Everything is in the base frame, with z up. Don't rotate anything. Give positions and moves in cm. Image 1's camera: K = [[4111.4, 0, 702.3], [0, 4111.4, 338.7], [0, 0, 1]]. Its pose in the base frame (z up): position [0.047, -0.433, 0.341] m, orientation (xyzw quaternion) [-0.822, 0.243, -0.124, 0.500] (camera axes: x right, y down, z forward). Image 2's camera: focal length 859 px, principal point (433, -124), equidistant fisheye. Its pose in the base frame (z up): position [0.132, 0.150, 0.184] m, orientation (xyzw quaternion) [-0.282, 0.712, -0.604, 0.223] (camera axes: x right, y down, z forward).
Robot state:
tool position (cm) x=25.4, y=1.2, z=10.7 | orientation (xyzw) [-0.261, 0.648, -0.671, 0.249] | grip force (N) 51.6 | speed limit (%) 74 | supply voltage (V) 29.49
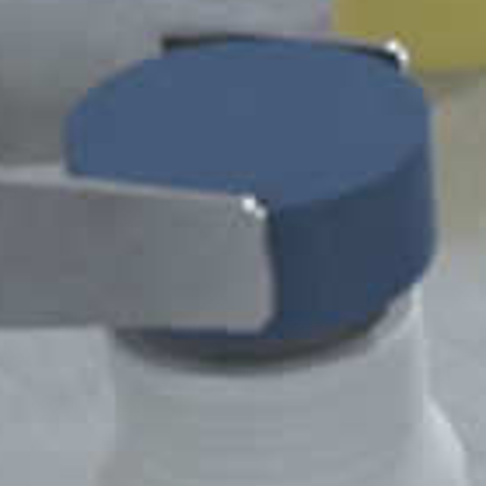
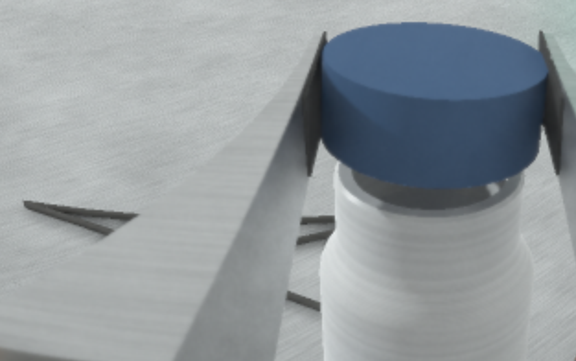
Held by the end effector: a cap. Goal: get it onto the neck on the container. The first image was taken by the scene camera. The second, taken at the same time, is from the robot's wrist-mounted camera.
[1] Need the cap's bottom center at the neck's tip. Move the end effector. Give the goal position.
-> x=25.4, y=1.2, z=9.9

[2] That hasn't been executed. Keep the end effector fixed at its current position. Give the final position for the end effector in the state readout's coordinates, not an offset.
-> x=25.4, y=1.2, z=10.7

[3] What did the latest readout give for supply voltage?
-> 29.49 V
